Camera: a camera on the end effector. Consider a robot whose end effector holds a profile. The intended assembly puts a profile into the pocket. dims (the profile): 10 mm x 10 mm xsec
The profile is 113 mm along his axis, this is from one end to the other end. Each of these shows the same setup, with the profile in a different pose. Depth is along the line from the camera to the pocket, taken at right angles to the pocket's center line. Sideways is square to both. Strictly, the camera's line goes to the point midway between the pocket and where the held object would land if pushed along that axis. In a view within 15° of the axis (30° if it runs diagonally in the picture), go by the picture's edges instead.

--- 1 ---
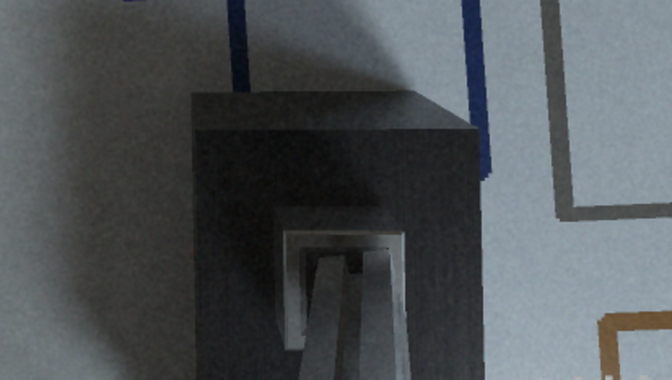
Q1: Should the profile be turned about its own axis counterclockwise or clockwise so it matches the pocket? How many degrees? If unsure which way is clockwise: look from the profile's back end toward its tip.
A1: Clockwise, 12 degrees

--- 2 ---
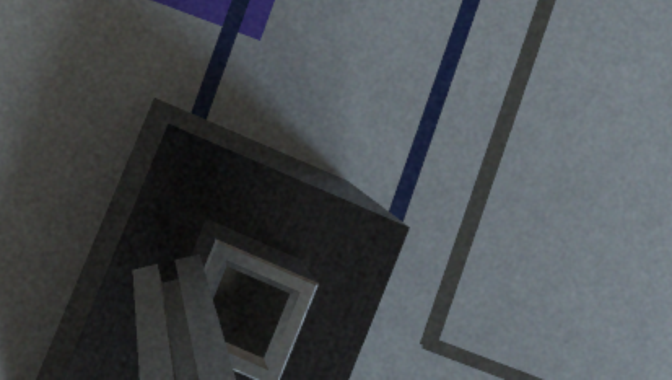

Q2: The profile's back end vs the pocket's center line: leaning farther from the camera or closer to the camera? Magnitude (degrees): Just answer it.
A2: Farther, 2 degrees

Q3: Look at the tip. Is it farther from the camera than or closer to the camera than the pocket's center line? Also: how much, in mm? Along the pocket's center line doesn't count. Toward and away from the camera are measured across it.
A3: Closer, 9 mm

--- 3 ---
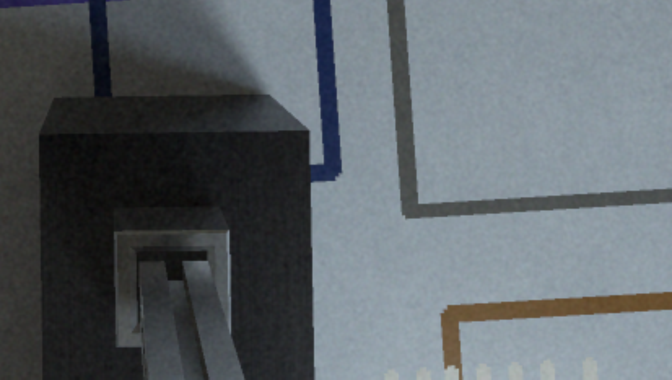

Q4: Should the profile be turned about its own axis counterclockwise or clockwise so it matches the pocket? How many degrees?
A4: 0 degrees

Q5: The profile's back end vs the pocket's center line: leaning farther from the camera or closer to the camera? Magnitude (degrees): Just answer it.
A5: 0 degrees

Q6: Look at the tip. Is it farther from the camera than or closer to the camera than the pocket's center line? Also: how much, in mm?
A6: 0 mm
